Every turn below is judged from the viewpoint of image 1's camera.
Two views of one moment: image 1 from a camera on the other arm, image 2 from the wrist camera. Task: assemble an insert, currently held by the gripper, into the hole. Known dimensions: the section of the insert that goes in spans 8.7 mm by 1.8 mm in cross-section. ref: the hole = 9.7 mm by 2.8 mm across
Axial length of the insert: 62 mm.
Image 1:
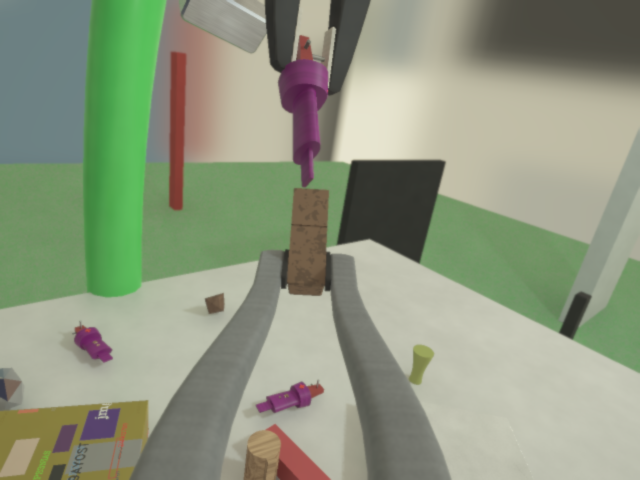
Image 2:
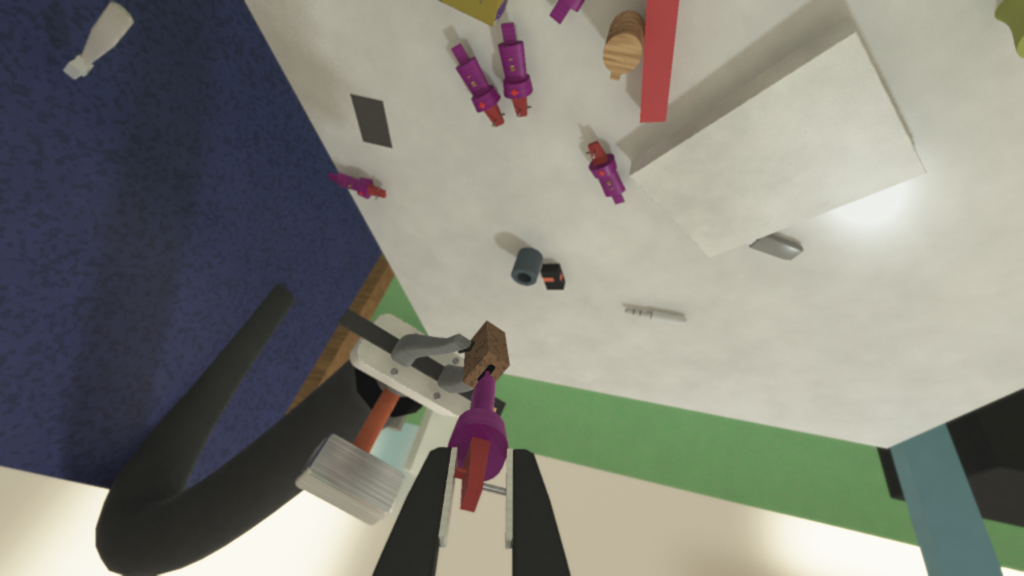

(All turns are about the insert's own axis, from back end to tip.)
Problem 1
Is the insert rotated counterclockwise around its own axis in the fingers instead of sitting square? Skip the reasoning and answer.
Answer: yes
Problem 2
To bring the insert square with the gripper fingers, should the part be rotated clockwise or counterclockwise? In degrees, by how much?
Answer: clockwise, 15°
